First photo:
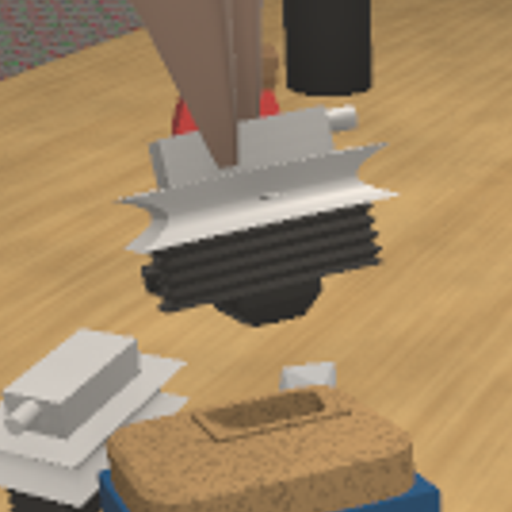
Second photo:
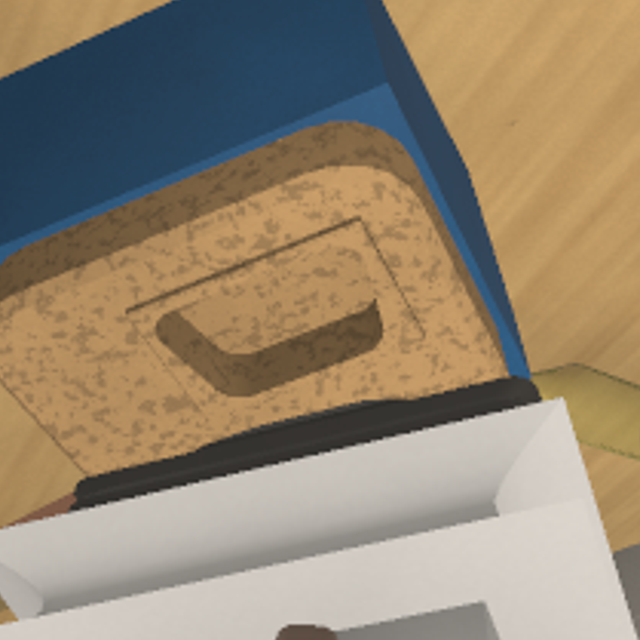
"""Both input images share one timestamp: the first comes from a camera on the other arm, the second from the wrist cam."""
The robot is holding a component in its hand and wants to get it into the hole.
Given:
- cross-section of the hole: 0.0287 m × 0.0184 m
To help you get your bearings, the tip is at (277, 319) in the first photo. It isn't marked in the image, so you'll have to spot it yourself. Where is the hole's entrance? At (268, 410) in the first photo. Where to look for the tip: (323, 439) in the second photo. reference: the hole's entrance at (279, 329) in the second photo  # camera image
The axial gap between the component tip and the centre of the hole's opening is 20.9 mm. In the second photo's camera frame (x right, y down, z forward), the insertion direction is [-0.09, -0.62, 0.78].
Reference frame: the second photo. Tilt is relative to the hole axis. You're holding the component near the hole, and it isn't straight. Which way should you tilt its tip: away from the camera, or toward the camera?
toward
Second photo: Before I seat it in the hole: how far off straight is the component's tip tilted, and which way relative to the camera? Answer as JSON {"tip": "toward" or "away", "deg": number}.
{"tip": "away", "deg": 5}
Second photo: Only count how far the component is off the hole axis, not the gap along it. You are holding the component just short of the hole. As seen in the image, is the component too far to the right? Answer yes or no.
Yes
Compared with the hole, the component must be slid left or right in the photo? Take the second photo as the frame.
Left
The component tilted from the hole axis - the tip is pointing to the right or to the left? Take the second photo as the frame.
Right
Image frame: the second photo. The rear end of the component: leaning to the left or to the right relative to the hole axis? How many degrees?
Left, 6 deg
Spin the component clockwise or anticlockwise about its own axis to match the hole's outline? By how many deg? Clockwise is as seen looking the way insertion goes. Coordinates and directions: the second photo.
Anticlockwise, 5 deg
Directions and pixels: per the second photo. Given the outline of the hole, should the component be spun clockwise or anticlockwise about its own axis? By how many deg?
Anticlockwise, 5 deg
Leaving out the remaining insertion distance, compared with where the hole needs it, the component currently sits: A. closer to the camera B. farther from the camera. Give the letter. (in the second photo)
A
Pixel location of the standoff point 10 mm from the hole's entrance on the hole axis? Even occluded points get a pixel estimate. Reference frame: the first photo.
(263, 369)
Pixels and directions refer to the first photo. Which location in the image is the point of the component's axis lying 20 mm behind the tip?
(259, 234)
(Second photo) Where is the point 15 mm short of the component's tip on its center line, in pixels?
(317, 540)
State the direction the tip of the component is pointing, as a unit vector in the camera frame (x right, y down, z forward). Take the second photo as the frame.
[0.02, -0.55, 0.83]
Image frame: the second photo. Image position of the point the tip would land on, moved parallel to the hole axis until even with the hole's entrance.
(313, 316)
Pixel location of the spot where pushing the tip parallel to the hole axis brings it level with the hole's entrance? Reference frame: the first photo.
(287, 406)
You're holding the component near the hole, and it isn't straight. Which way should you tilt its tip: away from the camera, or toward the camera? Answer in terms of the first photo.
away
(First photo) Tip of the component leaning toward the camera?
Yes
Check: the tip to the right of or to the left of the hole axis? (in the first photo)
Right
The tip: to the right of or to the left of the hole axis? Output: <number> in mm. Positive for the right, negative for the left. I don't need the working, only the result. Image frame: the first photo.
4.6
